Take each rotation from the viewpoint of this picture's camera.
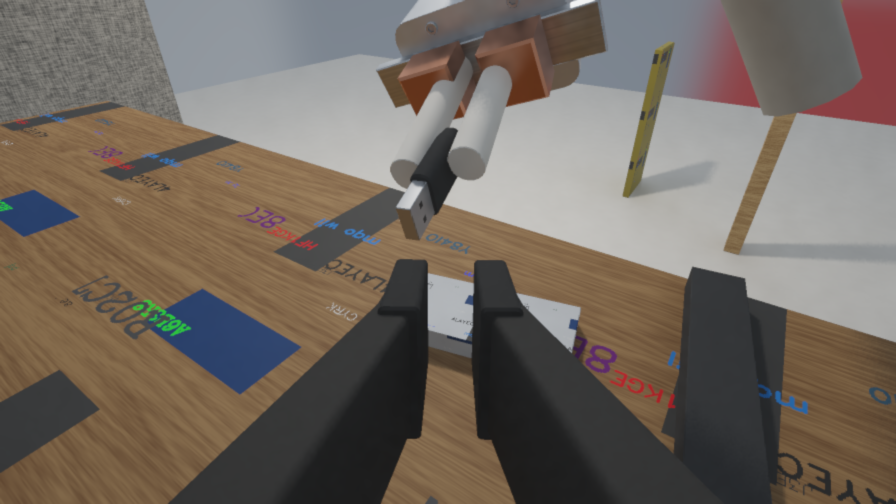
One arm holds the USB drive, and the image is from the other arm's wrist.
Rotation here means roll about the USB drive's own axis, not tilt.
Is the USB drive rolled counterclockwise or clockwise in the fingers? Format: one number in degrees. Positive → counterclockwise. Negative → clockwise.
-13
